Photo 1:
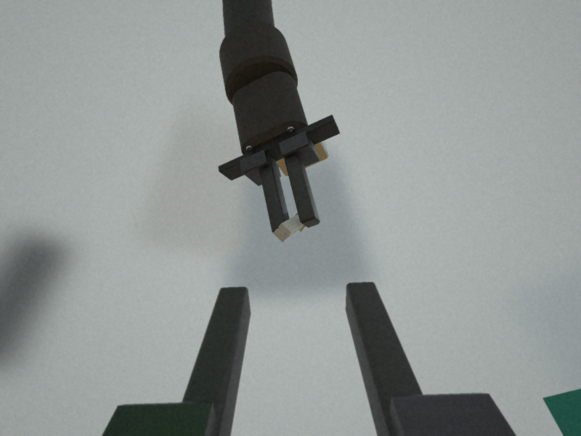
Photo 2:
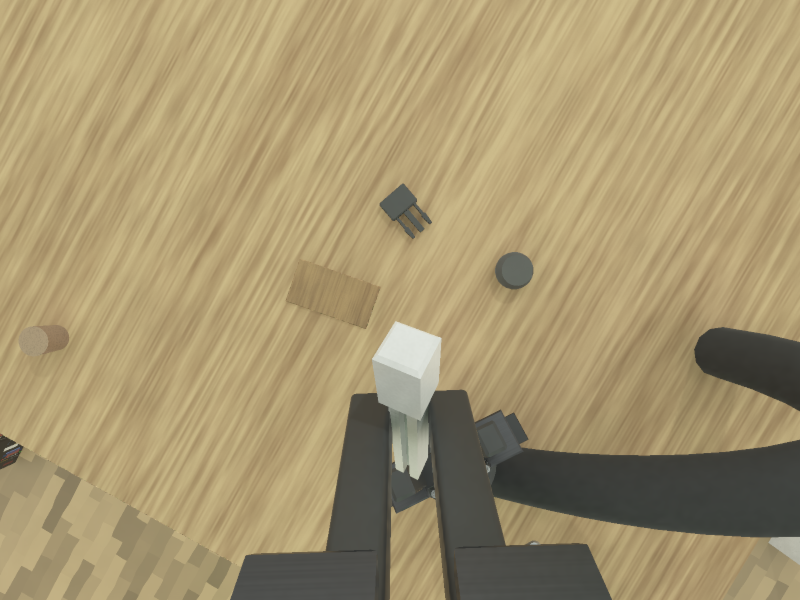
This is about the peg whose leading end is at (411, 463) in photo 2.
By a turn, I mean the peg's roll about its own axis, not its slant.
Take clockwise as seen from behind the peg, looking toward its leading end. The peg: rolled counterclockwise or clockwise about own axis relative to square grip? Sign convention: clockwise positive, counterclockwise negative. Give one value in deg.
28
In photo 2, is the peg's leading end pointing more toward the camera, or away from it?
Away
